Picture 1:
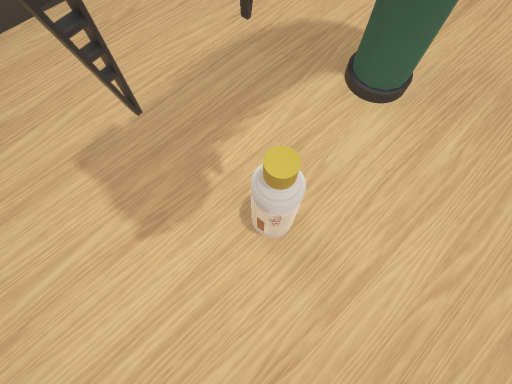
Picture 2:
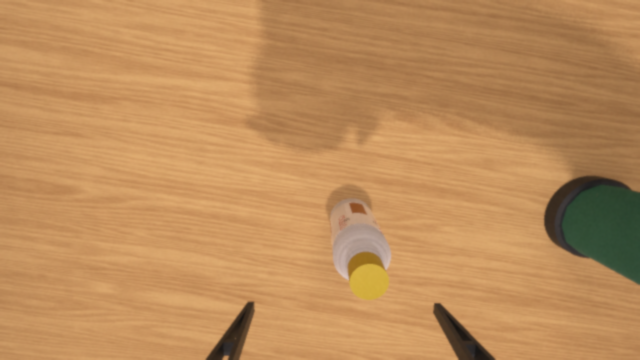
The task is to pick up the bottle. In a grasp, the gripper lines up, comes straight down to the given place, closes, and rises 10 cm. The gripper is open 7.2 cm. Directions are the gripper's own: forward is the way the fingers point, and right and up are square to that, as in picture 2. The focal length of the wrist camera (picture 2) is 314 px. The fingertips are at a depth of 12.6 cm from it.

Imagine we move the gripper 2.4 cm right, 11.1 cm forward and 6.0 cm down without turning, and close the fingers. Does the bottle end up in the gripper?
No

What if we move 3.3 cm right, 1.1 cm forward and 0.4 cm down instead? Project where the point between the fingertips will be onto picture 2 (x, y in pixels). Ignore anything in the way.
[417, 300]

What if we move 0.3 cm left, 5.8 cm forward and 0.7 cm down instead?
[330, 258]

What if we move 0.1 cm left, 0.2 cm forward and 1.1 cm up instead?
[341, 279]

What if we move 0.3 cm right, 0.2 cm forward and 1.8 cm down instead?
[350, 342]

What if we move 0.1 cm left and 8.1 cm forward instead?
[332, 232]

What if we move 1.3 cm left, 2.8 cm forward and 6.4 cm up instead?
[313, 142]
